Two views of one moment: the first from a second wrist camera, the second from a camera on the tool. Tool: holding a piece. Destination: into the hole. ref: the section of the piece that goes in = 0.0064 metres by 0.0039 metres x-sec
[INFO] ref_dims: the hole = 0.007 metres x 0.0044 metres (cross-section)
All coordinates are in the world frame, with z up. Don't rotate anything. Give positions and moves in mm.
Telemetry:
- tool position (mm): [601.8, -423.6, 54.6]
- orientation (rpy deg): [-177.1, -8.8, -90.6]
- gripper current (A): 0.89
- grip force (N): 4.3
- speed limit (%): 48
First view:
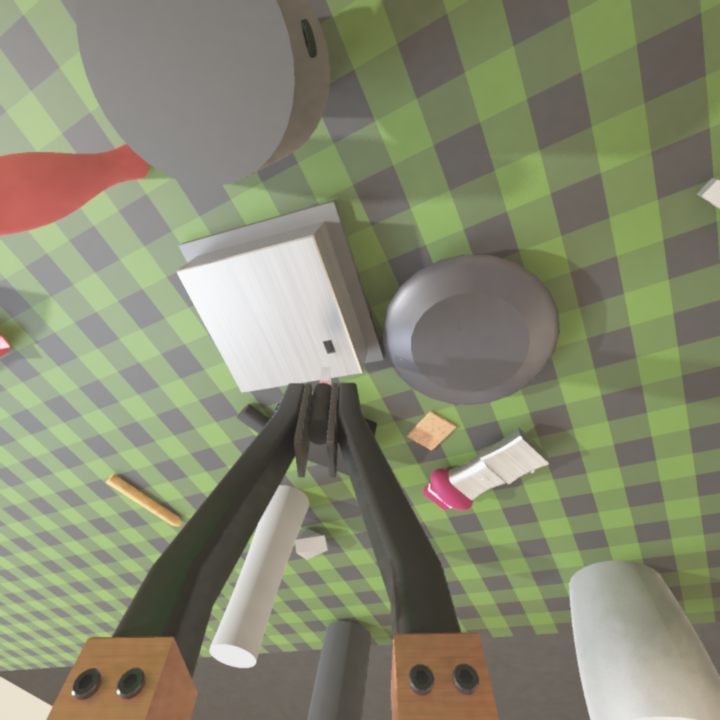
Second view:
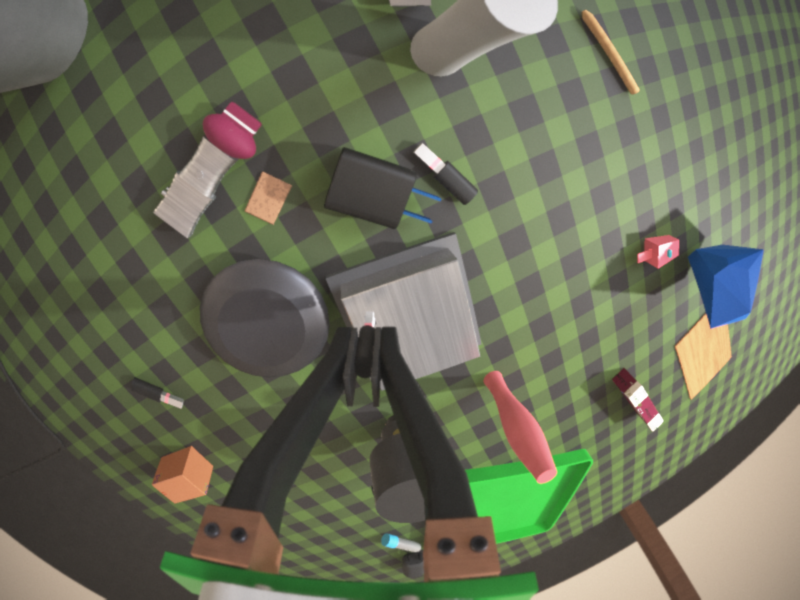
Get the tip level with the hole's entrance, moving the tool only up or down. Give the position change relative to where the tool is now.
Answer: [0.0, 0.0, -9.7]
